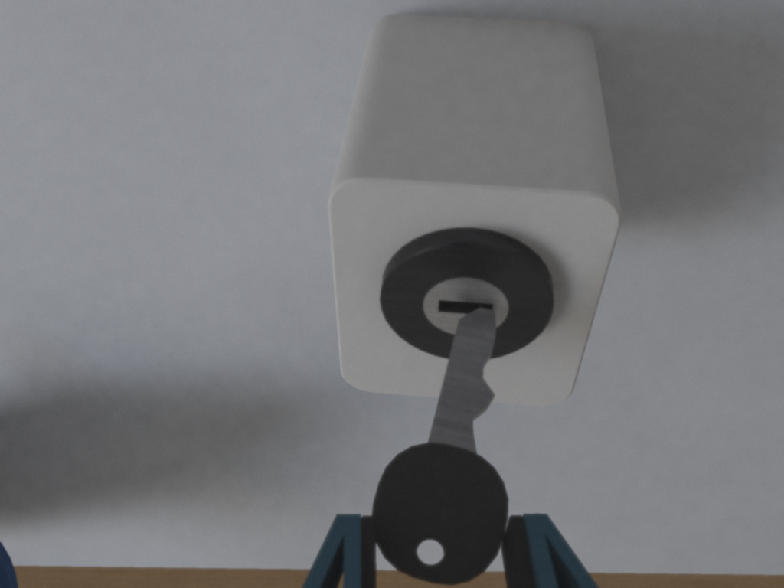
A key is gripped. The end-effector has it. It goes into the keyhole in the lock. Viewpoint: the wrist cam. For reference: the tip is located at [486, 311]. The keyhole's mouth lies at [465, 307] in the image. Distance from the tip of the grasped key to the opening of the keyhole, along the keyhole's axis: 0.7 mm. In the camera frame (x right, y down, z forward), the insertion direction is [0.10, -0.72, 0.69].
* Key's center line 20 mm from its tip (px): [460, 422]
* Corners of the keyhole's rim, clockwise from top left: [438, 299], [493, 303], [491, 315], [438, 311]
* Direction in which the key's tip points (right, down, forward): [0.26, -0.87, 0.43]
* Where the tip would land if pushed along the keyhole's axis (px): [487, 308]
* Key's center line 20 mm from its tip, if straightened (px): [484, 409]

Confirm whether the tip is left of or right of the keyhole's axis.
Right

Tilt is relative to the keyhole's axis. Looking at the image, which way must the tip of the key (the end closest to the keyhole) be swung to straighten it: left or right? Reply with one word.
left

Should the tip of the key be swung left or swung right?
It should be swung left.

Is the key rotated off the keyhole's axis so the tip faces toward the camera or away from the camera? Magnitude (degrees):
16 degrees toward
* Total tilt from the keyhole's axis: 19 degrees
